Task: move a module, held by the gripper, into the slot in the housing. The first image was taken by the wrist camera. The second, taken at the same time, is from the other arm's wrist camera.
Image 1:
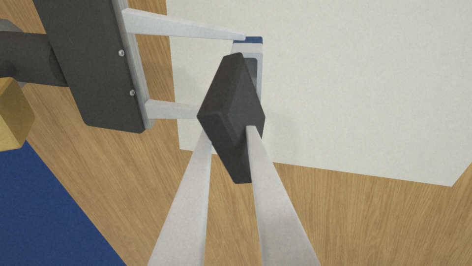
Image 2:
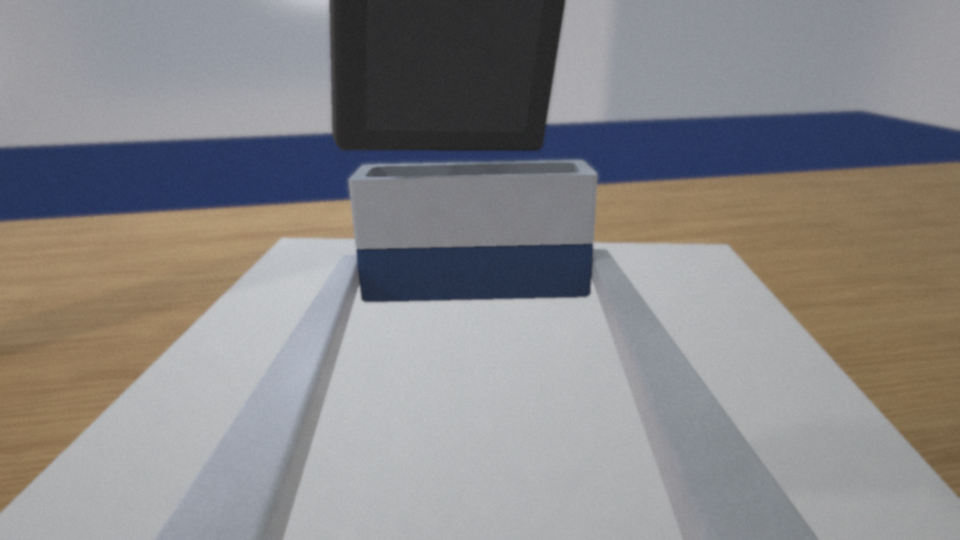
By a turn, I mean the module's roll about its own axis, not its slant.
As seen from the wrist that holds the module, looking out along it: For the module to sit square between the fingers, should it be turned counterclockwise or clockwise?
Clockwise
